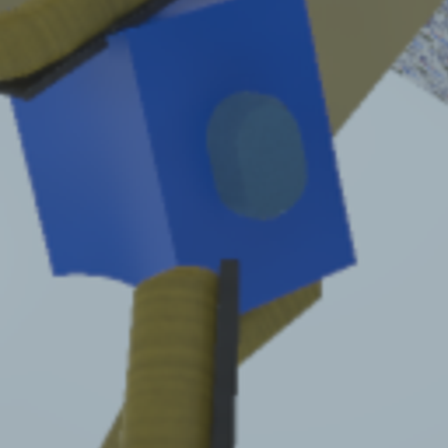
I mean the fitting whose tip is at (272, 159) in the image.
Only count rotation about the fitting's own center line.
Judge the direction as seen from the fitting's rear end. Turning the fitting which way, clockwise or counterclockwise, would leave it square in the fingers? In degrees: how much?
Clockwise, 16°
